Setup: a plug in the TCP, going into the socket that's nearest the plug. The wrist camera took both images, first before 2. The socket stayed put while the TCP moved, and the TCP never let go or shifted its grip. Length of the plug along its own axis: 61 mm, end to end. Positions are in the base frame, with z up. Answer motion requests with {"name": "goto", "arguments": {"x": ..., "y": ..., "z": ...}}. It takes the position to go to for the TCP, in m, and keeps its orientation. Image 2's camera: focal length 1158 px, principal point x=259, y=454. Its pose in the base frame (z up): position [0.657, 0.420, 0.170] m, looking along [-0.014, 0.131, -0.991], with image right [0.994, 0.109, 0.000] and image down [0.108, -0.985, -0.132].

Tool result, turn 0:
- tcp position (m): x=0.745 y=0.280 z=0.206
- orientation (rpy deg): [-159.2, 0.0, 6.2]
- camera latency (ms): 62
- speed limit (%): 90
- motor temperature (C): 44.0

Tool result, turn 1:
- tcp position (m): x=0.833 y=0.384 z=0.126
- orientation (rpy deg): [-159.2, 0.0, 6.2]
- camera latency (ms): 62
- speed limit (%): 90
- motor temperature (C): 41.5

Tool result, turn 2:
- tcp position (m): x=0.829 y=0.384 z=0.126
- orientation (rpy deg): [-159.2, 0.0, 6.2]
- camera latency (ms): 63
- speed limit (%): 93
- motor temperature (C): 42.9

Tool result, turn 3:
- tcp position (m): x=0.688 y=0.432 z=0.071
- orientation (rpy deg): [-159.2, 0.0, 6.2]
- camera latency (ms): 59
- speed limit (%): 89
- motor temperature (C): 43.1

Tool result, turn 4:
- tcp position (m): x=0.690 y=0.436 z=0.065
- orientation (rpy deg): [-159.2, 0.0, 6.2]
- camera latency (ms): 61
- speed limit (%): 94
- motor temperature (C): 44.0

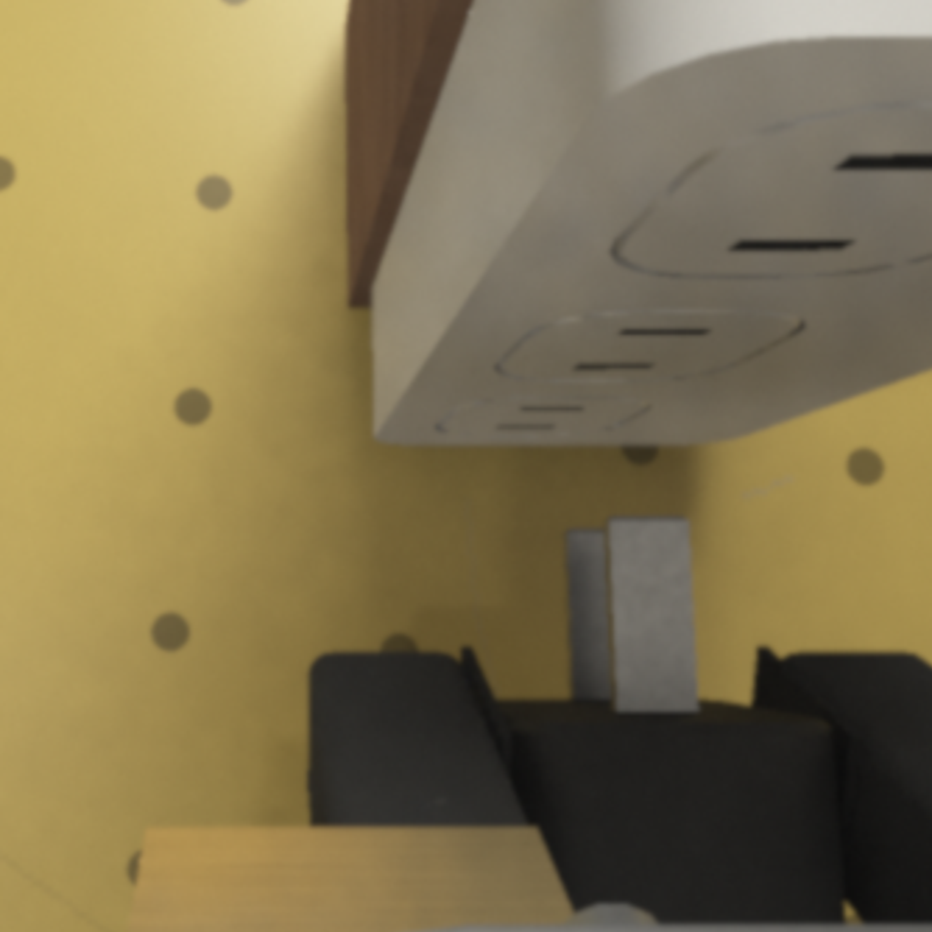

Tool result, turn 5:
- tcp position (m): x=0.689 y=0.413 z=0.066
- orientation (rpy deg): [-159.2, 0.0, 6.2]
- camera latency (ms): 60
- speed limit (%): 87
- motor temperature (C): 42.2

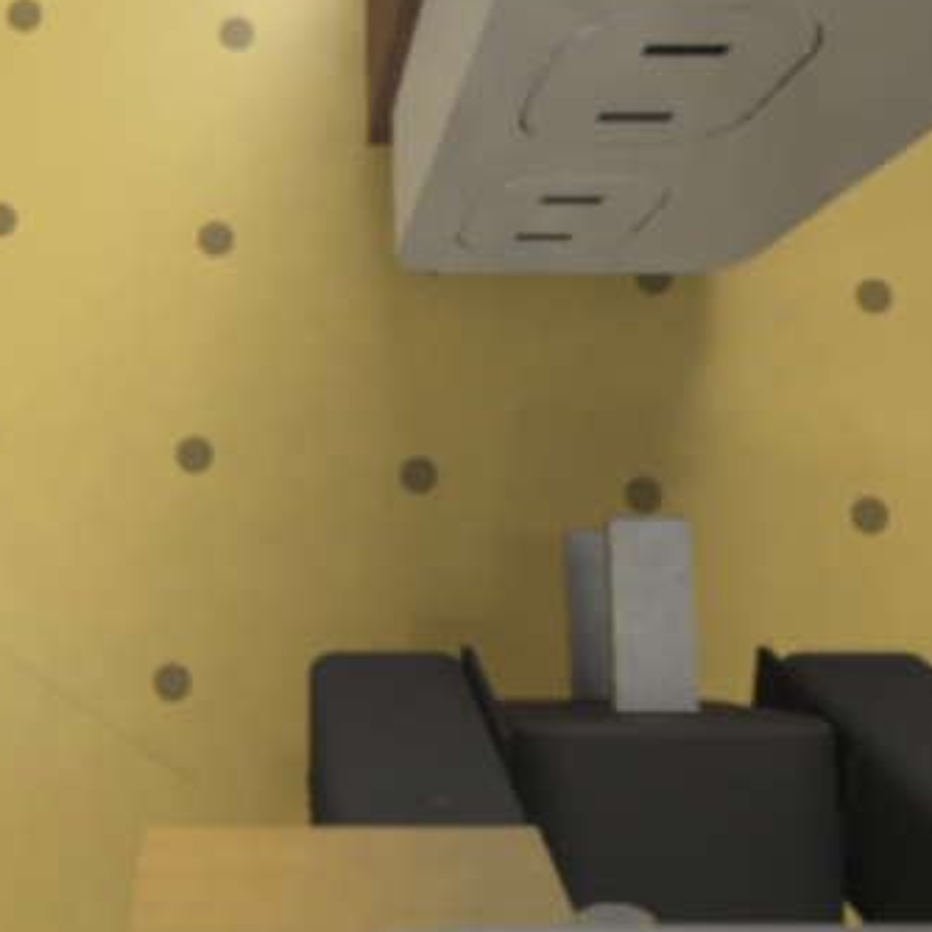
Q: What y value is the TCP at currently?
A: 0.413 m
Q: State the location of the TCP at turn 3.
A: x=0.688 y=0.432 z=0.071
